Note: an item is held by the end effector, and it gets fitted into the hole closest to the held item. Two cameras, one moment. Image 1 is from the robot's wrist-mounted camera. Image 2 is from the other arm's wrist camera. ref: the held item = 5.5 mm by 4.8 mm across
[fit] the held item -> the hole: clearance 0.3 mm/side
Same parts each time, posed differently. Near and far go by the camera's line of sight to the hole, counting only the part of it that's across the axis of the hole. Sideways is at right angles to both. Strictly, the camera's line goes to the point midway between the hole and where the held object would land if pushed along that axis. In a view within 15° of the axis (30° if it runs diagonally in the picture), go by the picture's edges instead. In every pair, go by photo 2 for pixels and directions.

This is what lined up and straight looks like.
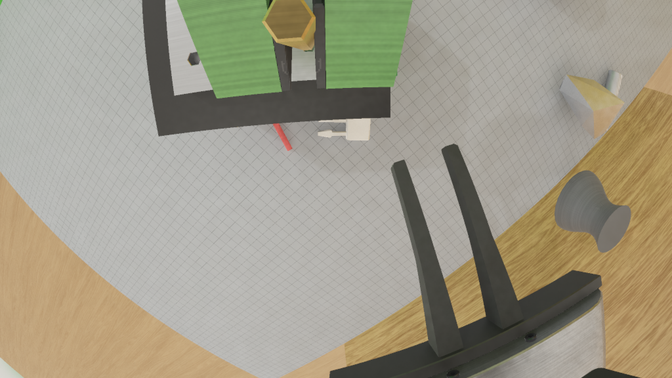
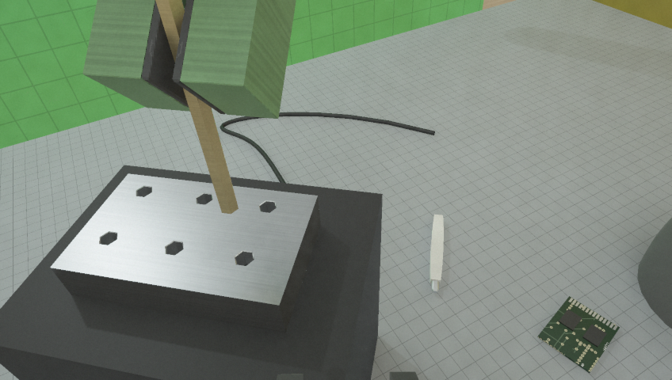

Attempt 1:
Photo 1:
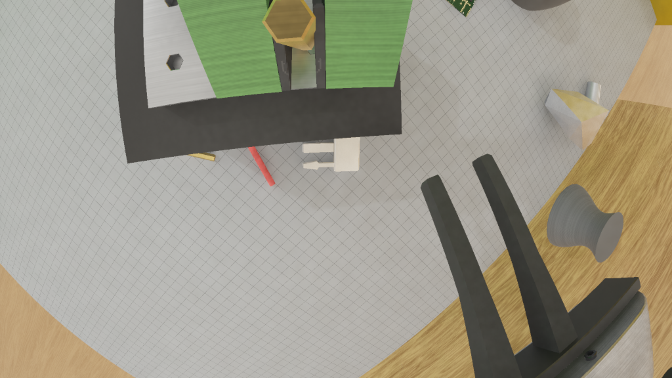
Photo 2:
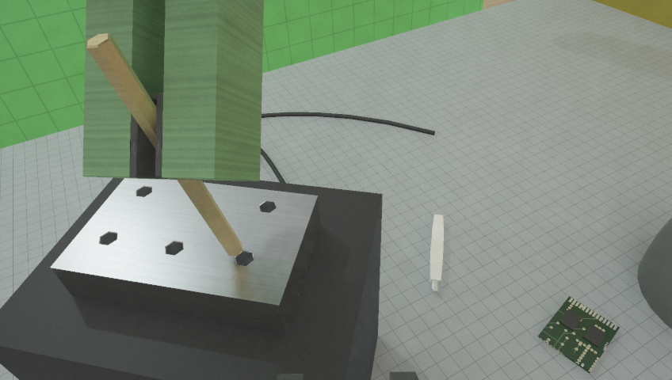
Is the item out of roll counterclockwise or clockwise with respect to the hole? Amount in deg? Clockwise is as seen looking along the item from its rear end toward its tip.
0°
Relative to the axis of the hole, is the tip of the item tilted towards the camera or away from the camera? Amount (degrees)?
2° away
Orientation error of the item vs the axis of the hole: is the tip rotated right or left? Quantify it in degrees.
10° right
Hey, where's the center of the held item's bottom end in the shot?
[235, 250]
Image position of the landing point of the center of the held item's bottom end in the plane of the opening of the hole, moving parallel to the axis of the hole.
[237, 255]
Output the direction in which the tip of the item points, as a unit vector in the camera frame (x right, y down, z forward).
[0.19, 0.65, 0.74]

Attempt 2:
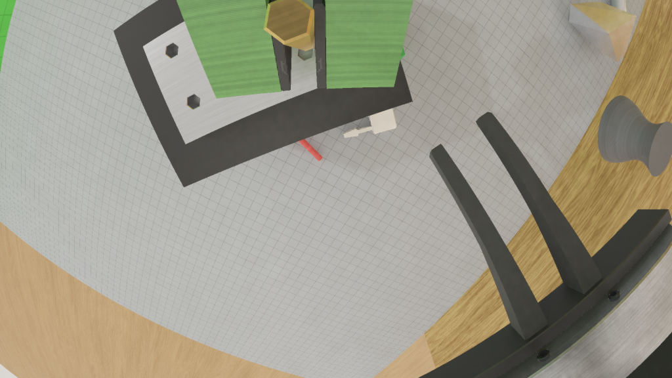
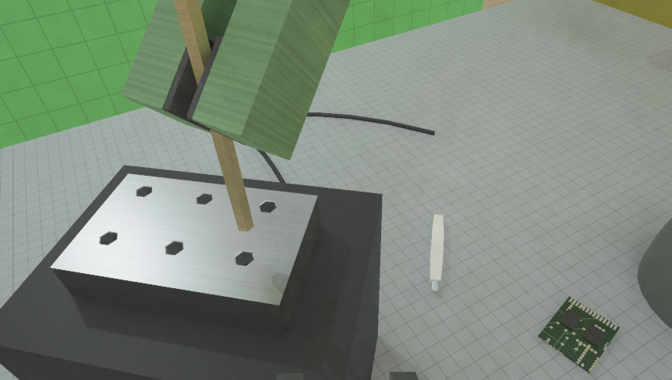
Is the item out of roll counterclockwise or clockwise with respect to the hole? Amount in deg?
0°
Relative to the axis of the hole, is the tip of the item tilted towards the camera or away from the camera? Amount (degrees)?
1° away
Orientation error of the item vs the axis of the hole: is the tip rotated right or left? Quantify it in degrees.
0°
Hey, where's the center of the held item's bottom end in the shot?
[245, 226]
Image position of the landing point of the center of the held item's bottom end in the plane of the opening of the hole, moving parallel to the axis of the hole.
[253, 252]
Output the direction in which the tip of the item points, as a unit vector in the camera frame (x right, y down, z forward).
[0.04, 0.73, 0.69]

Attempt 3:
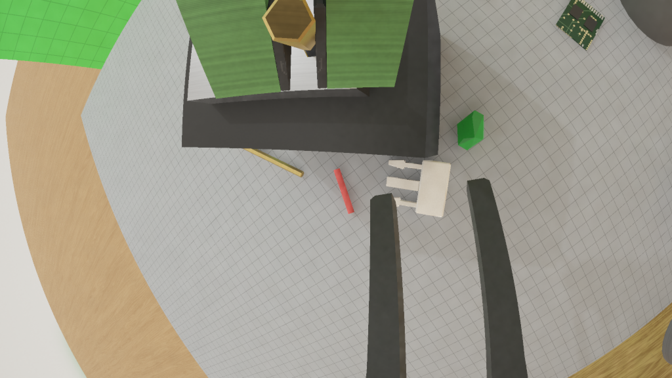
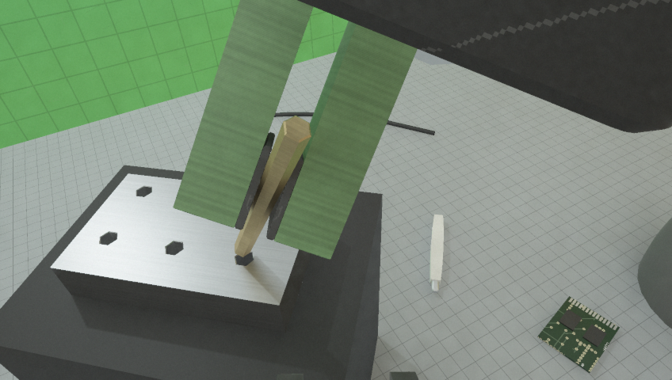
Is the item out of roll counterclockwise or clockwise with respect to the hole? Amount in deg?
7° clockwise
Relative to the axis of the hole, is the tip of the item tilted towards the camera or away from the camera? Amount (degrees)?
28° away
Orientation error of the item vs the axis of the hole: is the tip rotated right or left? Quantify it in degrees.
11° left
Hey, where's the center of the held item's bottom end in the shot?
[242, 249]
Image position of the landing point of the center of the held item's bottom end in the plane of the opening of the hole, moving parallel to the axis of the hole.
[243, 254]
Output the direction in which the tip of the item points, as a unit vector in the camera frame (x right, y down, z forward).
[-0.31, 0.39, 0.87]

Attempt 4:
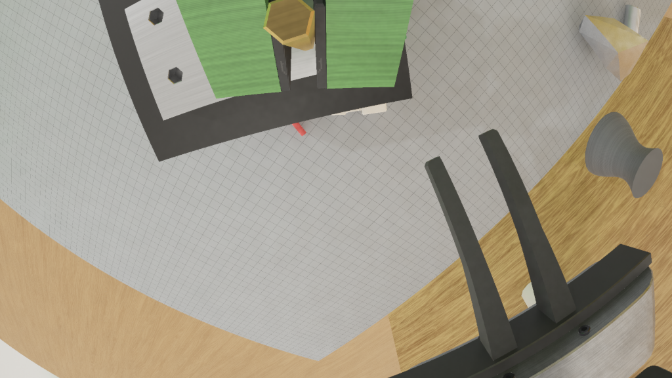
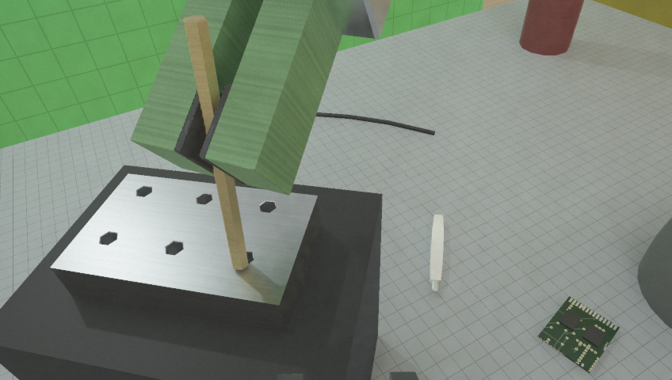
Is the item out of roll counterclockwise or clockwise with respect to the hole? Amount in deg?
4° counterclockwise
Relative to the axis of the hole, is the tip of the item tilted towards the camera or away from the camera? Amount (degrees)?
5° towards
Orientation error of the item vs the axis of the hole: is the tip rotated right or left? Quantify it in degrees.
5° left
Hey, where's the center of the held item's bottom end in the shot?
[240, 264]
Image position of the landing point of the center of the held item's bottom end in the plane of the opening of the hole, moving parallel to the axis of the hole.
[240, 265]
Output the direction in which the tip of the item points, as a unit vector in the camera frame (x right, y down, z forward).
[0.01, 0.81, 0.59]
